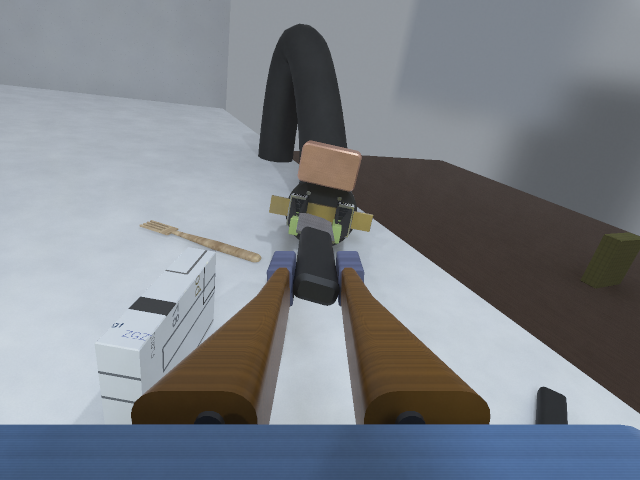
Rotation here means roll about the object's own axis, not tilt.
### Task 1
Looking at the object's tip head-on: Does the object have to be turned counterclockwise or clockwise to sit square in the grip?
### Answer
clockwise
